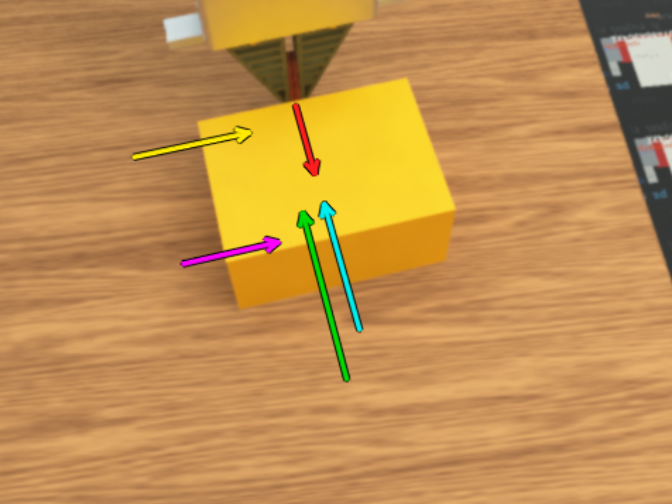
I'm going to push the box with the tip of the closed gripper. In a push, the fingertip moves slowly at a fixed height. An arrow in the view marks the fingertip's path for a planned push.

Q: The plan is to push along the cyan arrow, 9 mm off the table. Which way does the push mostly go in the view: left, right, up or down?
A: up

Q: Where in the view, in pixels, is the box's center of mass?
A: (323, 192)

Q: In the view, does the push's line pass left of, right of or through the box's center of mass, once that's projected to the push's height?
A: Through it

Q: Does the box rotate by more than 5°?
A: No
